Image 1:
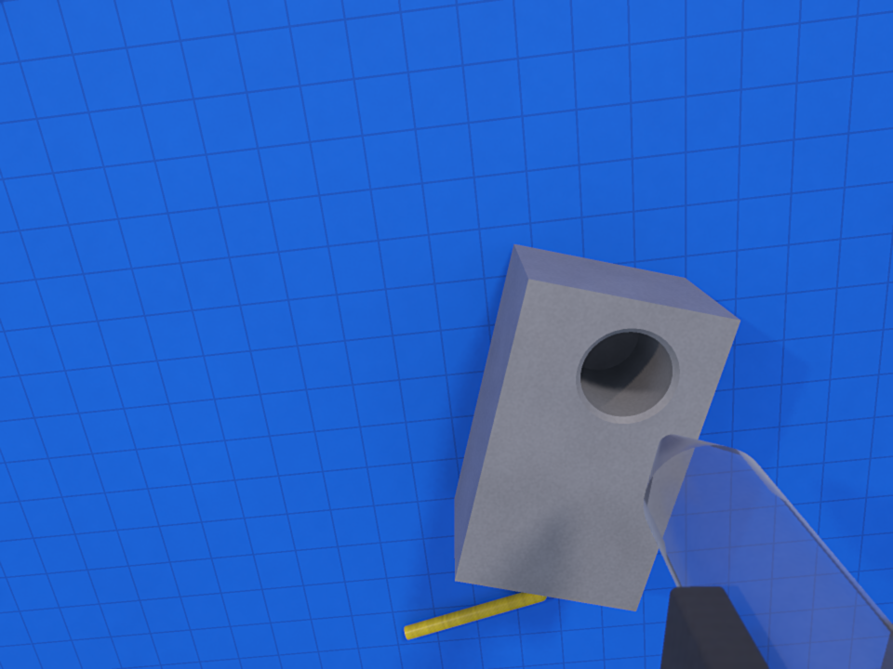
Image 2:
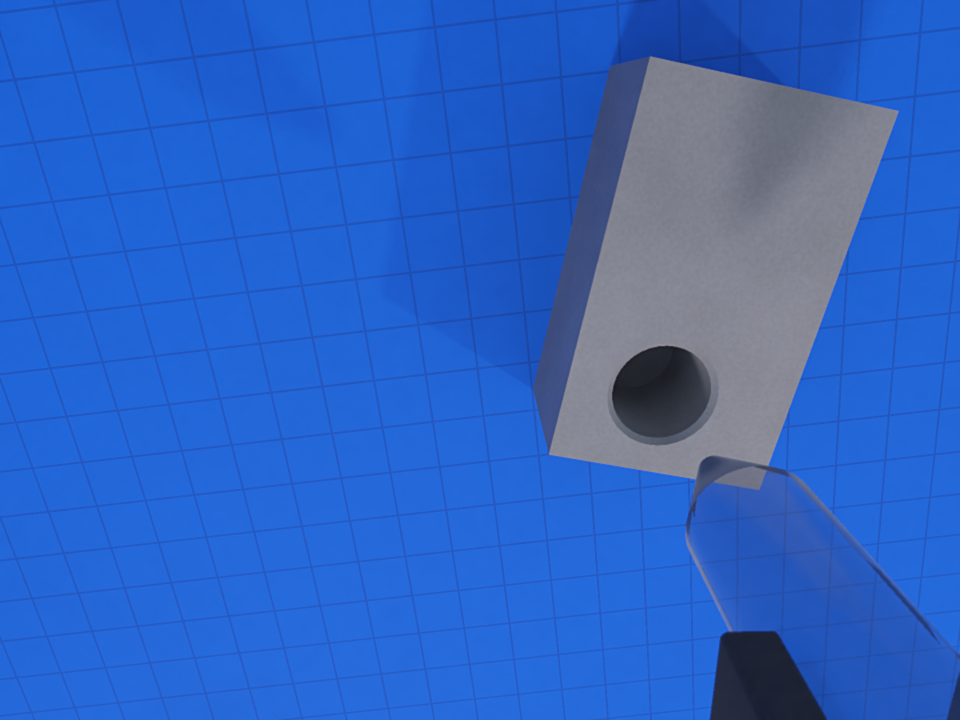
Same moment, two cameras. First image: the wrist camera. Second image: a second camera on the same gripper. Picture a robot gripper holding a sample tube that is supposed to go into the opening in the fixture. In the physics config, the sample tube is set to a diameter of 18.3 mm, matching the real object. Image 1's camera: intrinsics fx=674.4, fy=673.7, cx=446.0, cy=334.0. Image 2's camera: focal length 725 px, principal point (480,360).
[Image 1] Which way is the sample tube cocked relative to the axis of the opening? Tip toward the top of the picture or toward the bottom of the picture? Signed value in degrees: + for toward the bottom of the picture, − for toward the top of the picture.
0

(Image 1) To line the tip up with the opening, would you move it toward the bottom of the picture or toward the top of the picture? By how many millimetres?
0.0 mm
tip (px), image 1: (671,446)
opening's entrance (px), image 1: (627,377)
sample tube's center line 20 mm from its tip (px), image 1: (714,513)
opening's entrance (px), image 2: (663,394)
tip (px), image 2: (712,468)
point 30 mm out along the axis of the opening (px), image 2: (712,467)
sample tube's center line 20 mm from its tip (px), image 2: (761,540)
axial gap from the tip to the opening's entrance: 30.4 mm
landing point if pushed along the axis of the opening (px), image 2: (662,394)
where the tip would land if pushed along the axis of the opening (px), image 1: (628,377)
